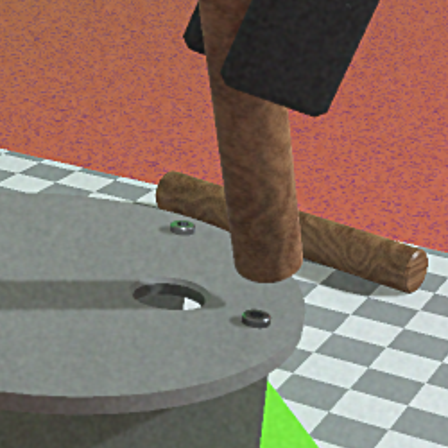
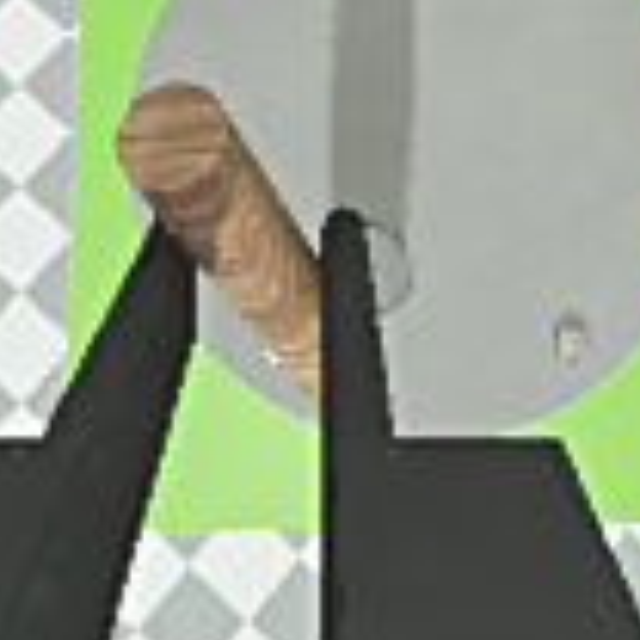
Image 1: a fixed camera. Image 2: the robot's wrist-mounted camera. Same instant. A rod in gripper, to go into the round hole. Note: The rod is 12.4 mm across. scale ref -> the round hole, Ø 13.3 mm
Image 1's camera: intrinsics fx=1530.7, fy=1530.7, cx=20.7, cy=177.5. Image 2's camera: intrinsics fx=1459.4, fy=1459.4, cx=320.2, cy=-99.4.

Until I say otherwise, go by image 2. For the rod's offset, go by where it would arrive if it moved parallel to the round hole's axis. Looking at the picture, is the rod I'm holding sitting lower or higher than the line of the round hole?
lower
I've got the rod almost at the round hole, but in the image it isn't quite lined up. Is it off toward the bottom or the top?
bottom
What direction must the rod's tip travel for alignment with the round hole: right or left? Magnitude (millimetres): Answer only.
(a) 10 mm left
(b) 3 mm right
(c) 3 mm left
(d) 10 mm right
b
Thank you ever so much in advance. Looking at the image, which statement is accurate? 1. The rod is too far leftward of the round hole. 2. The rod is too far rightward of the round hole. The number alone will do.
1
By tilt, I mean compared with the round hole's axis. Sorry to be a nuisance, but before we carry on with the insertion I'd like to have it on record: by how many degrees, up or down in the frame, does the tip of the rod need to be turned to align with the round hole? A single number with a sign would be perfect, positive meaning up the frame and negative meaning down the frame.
+16.4°
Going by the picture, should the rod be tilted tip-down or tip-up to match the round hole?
tip-up
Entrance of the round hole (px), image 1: (169, 293)
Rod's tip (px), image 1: (268, 263)
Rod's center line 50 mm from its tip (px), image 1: (241, 31)
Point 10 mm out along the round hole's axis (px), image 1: (174, 242)
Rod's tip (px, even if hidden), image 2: (348, 383)
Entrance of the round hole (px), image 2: (368, 268)
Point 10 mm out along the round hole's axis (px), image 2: (371, 262)
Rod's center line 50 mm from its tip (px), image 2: (257, 255)
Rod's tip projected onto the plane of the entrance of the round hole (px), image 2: (347, 383)
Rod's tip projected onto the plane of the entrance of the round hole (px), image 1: (264, 298)
